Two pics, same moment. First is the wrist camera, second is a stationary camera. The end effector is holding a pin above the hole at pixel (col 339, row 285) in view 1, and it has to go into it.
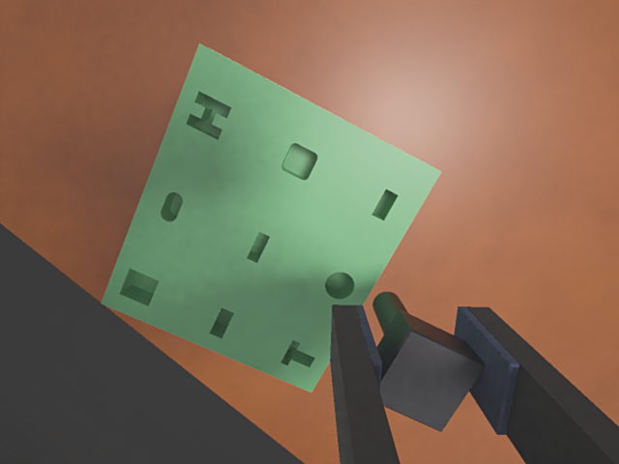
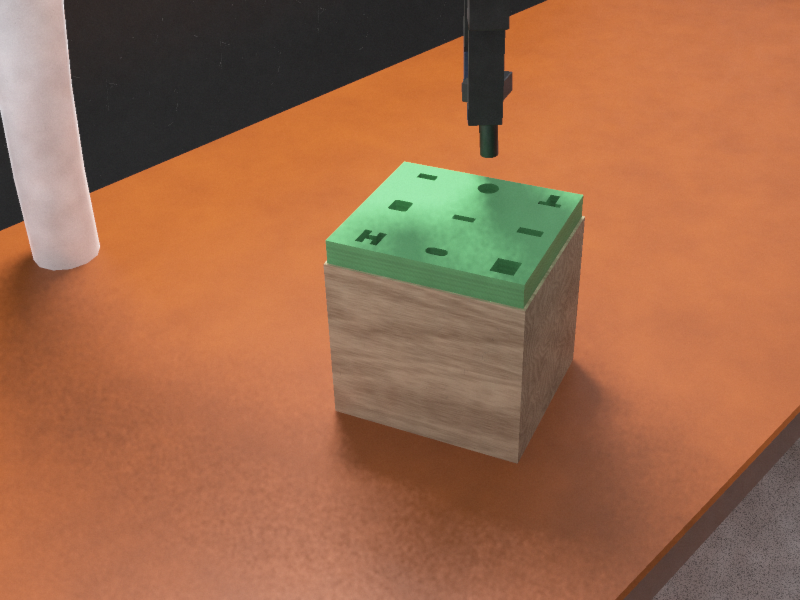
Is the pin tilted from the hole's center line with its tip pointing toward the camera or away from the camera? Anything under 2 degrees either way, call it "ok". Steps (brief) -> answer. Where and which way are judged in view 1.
Tip at (386, 304)
30 mm back along its center line: (409, 348)
If it were straight, that would be at (409, 353)
The difference has a component of 4.5 px toward the camera
At about 3.12 px/mm, that's 4.5 / 3.12 = 1.4 mm
Its tail end leans asin(1.4 / 30) = 3° that way, so its tip points away from the camera
Answer: Away
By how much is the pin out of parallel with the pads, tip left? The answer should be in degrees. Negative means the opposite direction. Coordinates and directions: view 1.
-1
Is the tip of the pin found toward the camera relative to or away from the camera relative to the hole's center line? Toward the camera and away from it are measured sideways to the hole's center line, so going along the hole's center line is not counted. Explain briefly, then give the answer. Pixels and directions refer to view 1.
View 1: tip at (386, 304), hole at (339, 285)
View 2: tip at (489, 153), hole at (488, 188)
Let g be the gap along the axis, d the offset away from view 1's camera, and s the offset to the right in view 1
s ≈ 14.4 mm
In view 1 it looks 10.0 mm out along the axis: 0.41 g + 0.91 d - 0.12 s = 10.0
In view 2 it looks 18.9 mm out along the axis: 0.88 g + 0.21 d + 0.42 s = 18.9
Solving: g = 12.9 mm, d = 7.1 mm
Answer: Away
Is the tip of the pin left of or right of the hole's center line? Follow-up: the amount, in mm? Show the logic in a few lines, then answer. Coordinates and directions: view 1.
Tip at (386, 304), hole at (339, 285)
Gap along the axis ≈ 12.9 mm
Pushed straight in, it lands at (379, 289)
Its miss has a component of 36.2 px right
Scale that way ≈ 2.52 px/mm
Offset = 36.2 / 2.52 = 14.4 mm
Answer: Right, 14.4 mm
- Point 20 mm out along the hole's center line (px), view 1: (344, 309)
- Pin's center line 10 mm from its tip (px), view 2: (488, 137)
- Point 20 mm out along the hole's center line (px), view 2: (489, 155)
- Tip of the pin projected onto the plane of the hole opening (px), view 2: (488, 174)
